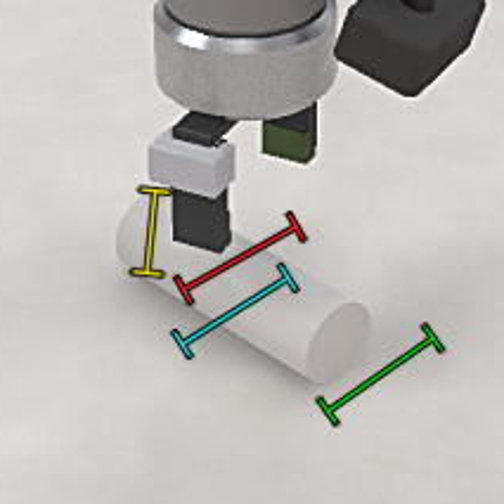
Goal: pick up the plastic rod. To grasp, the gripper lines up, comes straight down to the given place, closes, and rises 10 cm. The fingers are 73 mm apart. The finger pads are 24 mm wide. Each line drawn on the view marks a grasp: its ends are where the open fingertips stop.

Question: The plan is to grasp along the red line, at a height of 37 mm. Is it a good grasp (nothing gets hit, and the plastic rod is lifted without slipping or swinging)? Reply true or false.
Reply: false
